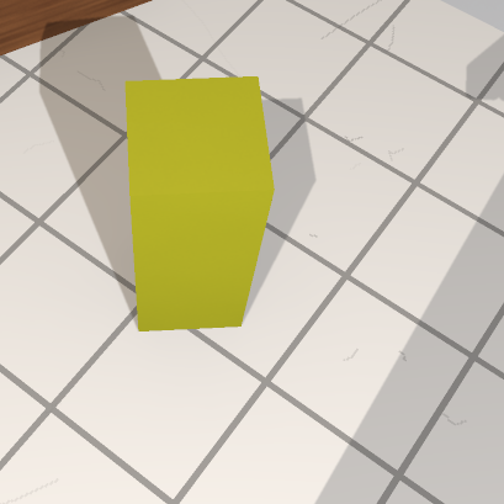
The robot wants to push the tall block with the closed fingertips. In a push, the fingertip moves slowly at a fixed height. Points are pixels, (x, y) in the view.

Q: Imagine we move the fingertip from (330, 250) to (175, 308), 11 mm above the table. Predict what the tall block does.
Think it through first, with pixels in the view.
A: In the view, it goes mostly left.
The center of mass is at (190, 220). Projected to the push's height, it's at (187, 264).
The push's line passes below the center of mass.
Pushing left, below the center of mass, turns it clockwise.
Answer: It slides, and turns clockwise by about 55° (seen from above).
